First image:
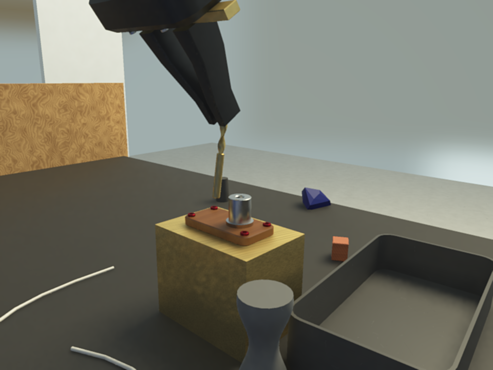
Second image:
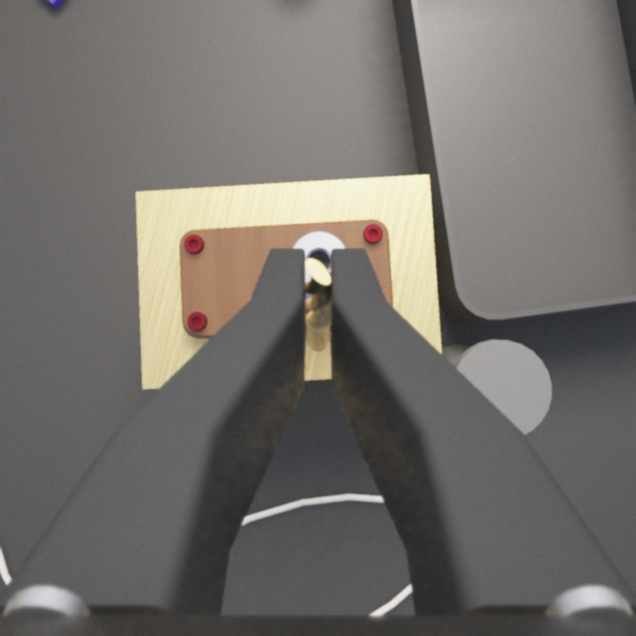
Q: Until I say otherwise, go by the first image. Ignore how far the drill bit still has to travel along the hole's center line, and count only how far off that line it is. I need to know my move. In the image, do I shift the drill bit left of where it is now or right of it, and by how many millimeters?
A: Right of it, 18.2 mm
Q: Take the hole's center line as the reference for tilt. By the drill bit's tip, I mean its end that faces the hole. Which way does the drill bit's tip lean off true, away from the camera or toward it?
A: Toward
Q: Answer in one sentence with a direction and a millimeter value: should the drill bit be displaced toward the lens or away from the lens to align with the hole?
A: It should be displaced 16.3 mm away from the lens.
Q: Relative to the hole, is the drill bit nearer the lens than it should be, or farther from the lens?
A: Nearer
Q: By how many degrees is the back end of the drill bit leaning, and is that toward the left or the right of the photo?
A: 6°, toward the right.
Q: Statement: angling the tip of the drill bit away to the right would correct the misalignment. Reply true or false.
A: true
